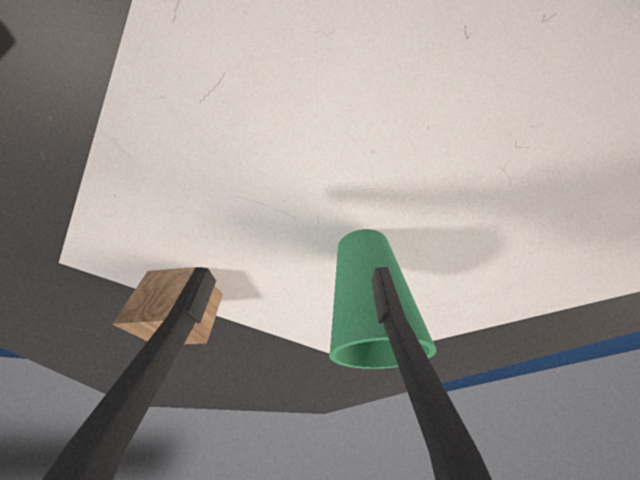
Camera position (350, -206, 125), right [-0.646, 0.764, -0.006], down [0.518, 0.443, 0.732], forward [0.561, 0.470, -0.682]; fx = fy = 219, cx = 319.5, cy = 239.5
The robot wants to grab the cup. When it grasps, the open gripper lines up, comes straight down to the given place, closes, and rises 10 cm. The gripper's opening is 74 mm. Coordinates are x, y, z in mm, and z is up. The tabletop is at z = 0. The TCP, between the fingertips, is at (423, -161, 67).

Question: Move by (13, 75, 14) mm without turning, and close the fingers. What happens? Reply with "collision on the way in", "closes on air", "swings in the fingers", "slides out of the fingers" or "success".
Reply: success
